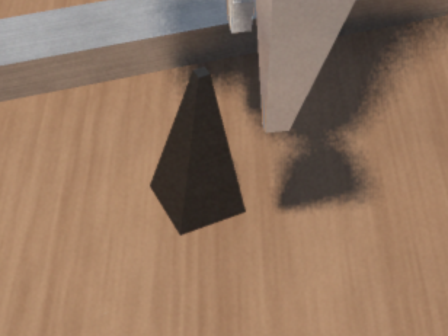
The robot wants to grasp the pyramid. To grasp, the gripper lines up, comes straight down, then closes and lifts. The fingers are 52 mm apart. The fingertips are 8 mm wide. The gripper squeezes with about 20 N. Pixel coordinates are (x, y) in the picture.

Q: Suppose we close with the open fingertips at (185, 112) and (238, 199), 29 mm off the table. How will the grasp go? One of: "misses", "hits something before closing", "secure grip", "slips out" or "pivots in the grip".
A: secure grip
